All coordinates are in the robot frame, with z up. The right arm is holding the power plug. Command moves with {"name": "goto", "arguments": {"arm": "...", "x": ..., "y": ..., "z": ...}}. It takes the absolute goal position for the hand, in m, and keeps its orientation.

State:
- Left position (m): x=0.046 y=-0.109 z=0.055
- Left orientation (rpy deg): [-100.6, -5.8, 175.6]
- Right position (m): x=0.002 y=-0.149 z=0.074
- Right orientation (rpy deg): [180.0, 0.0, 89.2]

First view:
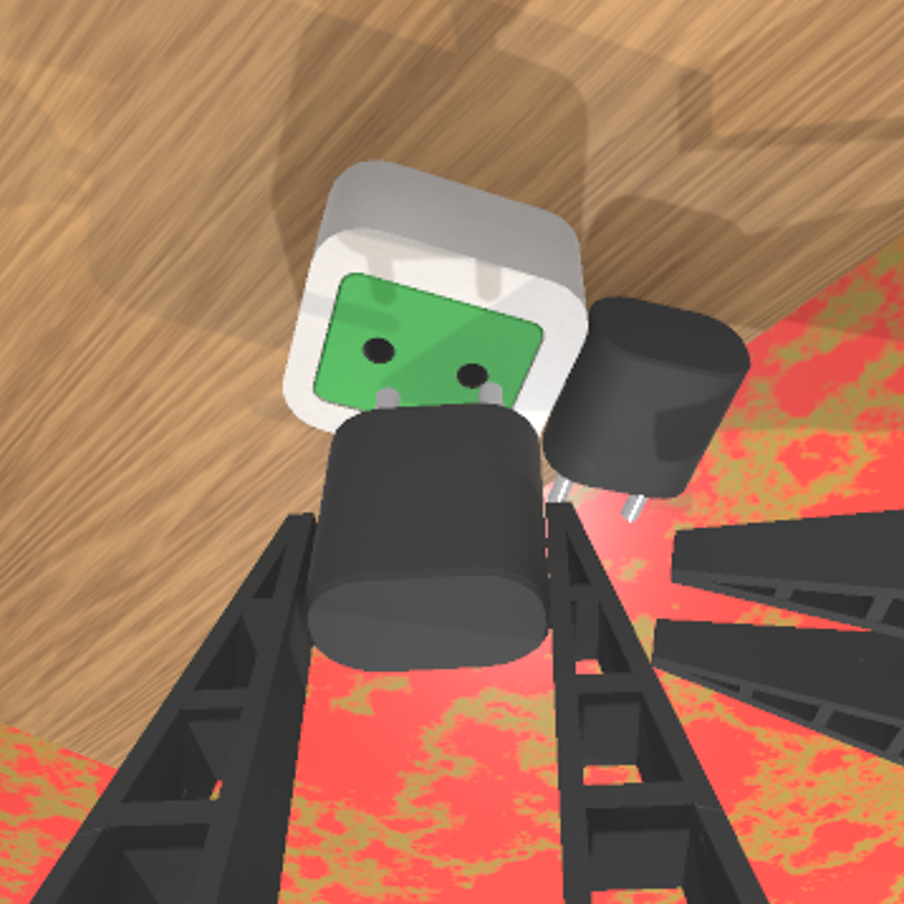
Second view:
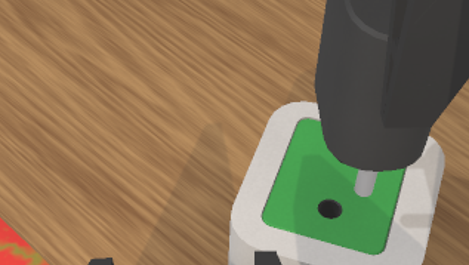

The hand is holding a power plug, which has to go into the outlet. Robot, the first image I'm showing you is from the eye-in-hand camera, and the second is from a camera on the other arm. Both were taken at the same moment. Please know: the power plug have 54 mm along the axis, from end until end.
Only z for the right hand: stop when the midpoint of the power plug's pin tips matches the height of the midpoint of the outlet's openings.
{"name": "goto", "arguments": {"arm": "right", "x": 0.002, "y": -0.149, "z": 0.062}}
